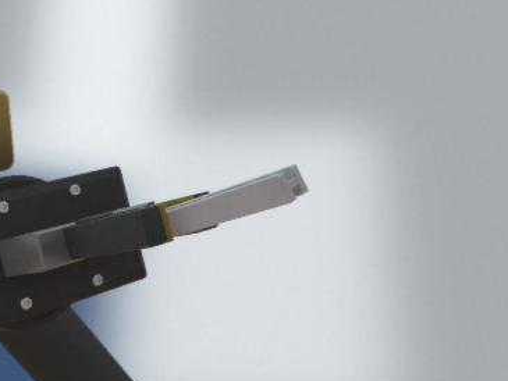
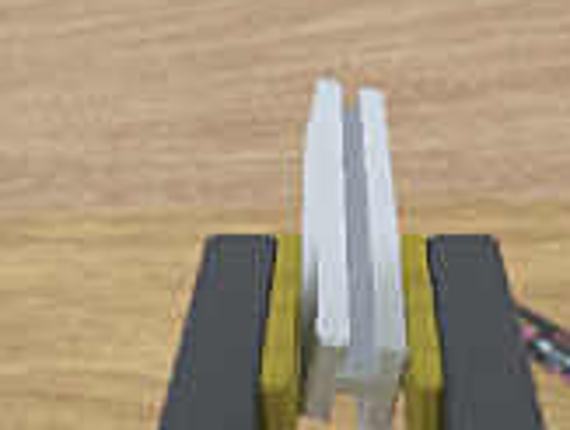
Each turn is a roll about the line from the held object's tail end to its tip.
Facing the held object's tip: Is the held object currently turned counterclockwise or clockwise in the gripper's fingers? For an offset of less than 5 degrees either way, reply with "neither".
Counterclockwise
